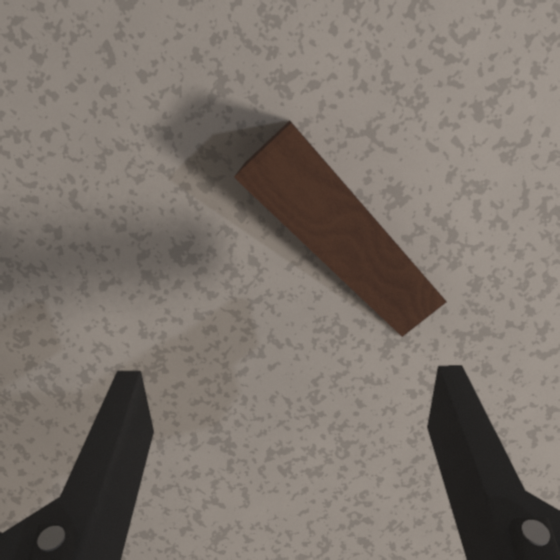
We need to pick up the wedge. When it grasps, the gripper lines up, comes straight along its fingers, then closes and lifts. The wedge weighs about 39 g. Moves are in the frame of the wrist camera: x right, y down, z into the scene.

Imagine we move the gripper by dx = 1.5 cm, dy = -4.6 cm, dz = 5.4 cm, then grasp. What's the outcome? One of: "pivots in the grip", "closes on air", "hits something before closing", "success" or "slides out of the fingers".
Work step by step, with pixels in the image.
Open fingertips: [225, 243] and [431, 239]
Their height above the table: 3.0 cm
Way in: clear.
The fingers overlap it by 0.6 cm from their tips.
They meet a corner or a slope.
That's too steep for friction to hold.
Answer: slides out of the fingers

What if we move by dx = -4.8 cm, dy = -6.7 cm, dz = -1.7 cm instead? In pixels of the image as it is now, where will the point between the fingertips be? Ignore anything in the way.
[82, 127]

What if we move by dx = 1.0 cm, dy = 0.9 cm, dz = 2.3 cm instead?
[320, 414]

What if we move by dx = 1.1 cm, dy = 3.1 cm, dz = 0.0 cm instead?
[331, 518]

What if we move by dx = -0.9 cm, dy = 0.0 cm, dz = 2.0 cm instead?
[258, 385]
